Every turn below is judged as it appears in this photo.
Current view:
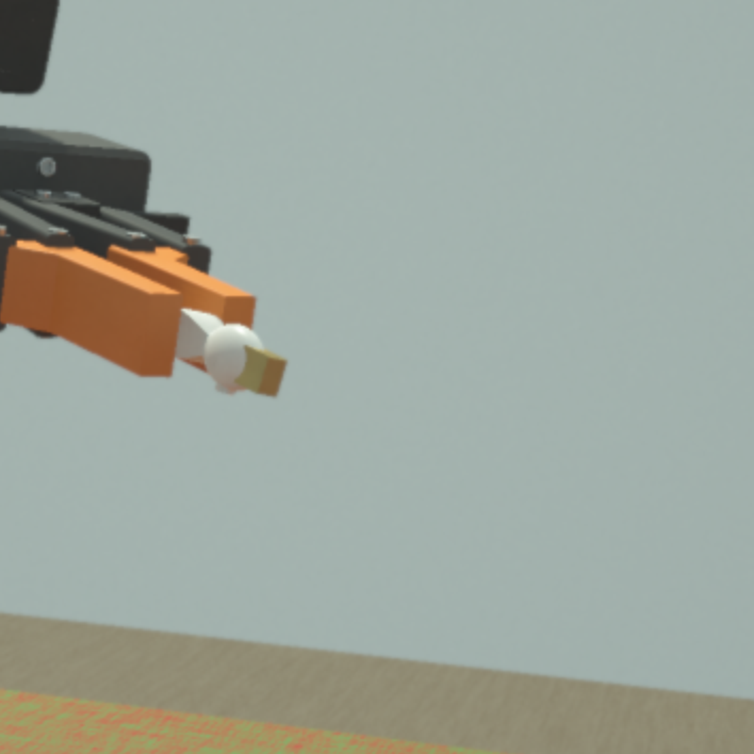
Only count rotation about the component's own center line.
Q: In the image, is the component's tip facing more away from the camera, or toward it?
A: Toward
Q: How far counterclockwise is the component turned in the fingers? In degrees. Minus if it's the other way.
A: -9
